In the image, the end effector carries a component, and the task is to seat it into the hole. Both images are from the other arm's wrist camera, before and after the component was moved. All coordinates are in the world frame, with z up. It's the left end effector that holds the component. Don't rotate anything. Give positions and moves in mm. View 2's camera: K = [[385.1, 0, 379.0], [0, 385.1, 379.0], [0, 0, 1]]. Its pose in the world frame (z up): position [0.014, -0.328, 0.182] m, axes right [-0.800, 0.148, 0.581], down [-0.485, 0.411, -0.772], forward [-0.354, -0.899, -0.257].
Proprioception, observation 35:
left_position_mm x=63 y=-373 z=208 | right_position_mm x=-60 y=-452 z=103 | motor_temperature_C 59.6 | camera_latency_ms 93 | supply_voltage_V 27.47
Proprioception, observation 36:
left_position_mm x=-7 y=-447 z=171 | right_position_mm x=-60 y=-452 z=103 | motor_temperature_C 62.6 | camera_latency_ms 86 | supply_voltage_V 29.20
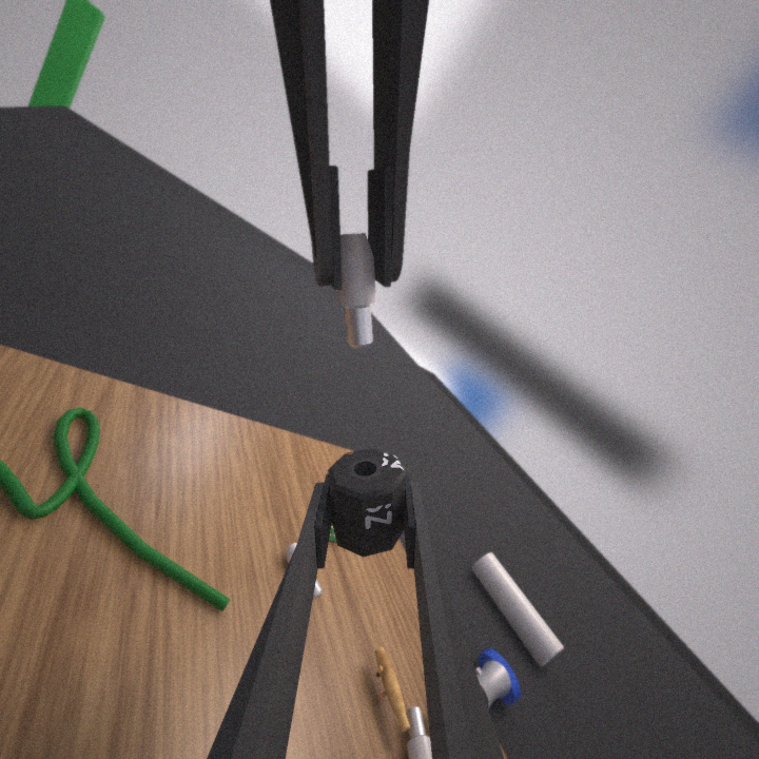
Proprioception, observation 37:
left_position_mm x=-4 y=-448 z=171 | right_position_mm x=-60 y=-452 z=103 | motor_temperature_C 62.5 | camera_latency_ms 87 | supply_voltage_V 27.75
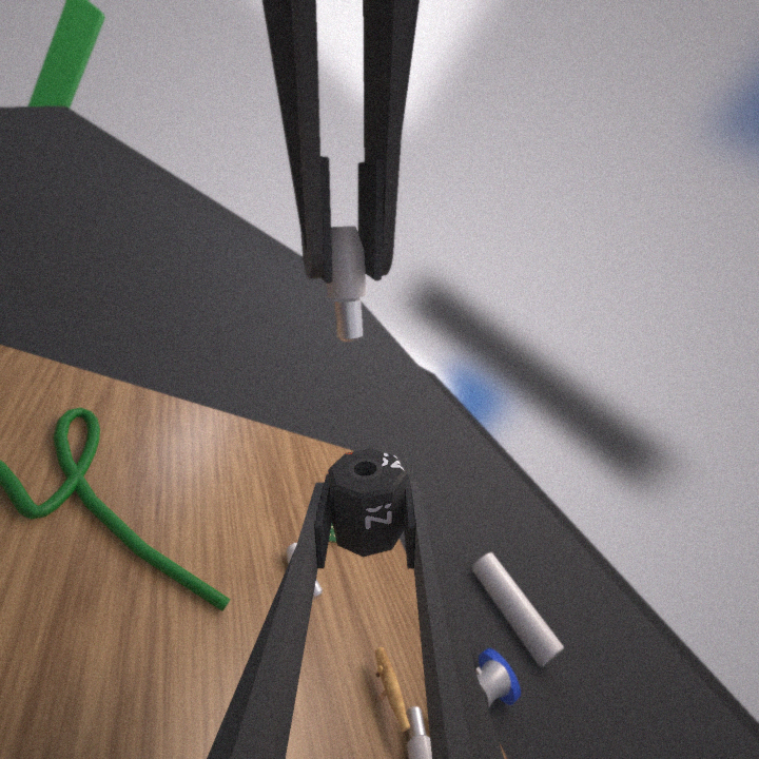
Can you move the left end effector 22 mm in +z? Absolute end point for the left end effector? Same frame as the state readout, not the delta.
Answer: x=-4 y=-448 z=193
